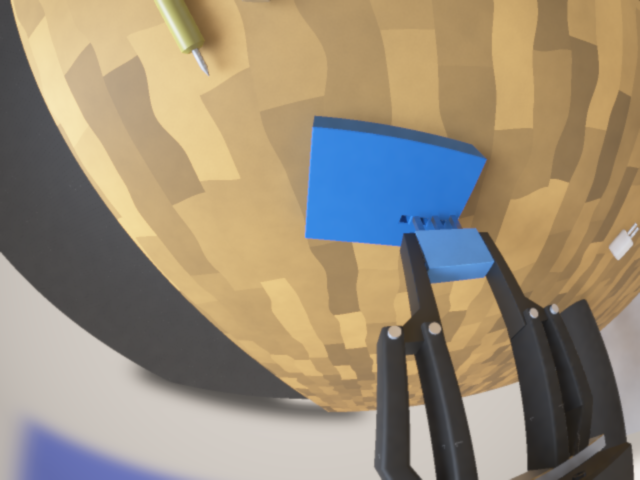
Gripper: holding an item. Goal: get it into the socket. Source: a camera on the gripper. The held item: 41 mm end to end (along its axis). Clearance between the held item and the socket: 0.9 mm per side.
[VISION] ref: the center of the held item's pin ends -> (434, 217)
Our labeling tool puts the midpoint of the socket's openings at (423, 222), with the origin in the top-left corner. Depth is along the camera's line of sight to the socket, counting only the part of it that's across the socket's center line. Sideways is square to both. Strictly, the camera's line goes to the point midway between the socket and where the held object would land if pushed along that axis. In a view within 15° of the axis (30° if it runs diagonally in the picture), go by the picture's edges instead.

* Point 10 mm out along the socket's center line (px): (428, 233)
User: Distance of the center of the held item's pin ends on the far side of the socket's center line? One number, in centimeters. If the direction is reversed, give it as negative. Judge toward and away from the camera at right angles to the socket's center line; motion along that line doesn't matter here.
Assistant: -0.16
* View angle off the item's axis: 47 deg
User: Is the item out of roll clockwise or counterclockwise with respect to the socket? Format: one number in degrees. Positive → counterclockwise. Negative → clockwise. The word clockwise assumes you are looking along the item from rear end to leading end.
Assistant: +9
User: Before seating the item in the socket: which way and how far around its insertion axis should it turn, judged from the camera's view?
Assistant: clockwise 9°
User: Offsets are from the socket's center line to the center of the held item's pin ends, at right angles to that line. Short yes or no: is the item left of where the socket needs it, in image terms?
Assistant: No
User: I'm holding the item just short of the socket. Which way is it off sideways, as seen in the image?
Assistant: Right.
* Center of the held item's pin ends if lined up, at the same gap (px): (424, 224)
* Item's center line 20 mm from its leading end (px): (446, 242)
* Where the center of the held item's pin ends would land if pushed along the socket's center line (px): (433, 215)
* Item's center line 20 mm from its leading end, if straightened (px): (444, 242)
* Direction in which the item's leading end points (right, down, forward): [0.01, -0.72, 0.69]
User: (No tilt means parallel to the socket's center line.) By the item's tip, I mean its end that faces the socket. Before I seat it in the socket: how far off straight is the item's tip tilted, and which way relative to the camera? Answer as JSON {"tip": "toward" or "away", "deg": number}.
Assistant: {"tip": "toward", "deg": 2}
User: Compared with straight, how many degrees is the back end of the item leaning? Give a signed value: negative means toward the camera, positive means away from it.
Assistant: +2°
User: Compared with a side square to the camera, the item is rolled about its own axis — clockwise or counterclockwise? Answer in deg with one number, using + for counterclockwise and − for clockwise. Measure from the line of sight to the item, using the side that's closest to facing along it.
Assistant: -34
